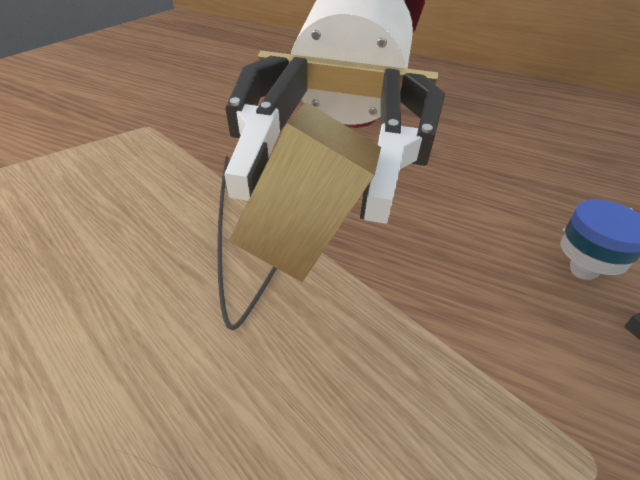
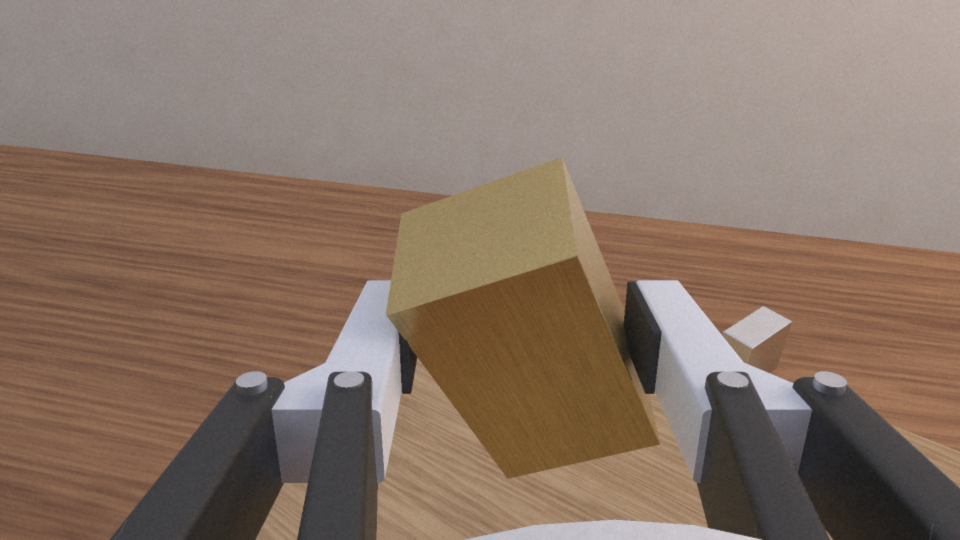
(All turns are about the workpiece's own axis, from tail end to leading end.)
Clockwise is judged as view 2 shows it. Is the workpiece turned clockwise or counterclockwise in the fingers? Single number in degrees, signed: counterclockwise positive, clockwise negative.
23
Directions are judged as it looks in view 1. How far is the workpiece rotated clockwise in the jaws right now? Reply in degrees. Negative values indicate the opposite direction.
23
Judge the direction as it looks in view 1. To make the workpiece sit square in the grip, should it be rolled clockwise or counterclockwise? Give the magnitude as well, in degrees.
counterclockwise, 23 degrees
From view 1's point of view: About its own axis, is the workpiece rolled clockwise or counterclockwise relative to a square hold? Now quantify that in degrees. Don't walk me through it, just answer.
clockwise, 23 degrees
